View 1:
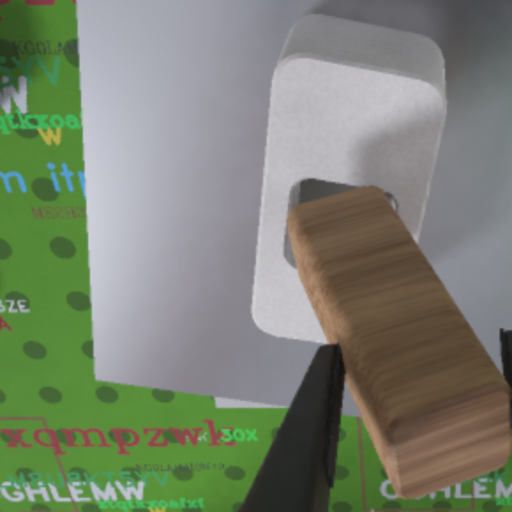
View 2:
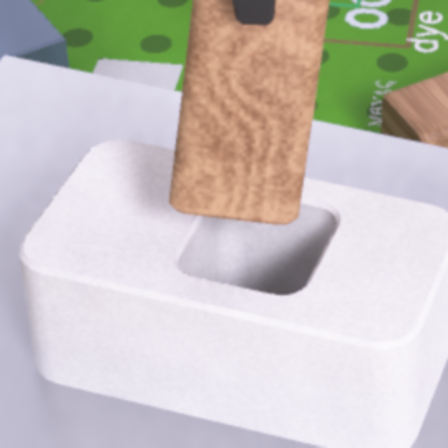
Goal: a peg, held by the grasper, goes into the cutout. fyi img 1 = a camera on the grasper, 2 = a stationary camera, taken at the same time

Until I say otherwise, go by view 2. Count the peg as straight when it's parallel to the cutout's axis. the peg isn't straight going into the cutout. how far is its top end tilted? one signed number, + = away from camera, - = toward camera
+19°
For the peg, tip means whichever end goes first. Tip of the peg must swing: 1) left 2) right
2
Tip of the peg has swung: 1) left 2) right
1
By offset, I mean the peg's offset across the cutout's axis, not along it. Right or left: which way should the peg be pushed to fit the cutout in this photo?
It should be pushed to the right.
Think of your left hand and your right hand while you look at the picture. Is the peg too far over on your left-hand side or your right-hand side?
It's too far over on the left-hand side.
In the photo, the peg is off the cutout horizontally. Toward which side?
The left side
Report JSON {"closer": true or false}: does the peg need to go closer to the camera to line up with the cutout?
{"closer": true}
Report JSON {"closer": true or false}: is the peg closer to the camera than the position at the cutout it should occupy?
{"closer": false}
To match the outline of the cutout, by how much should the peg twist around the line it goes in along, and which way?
Clockwise, 16°.
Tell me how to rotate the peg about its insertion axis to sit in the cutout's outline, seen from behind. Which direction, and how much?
Clockwise, 16 degrees
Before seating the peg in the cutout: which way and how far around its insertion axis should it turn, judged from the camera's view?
clockwise 16°
